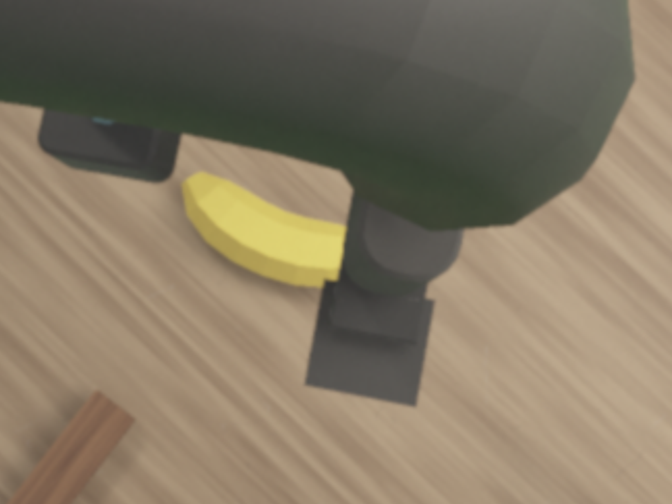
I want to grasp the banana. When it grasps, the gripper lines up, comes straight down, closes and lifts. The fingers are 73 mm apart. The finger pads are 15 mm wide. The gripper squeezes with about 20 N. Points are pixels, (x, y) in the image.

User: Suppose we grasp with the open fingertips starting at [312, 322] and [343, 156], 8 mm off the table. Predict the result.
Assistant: It's held firmly, and lifts cleanly.
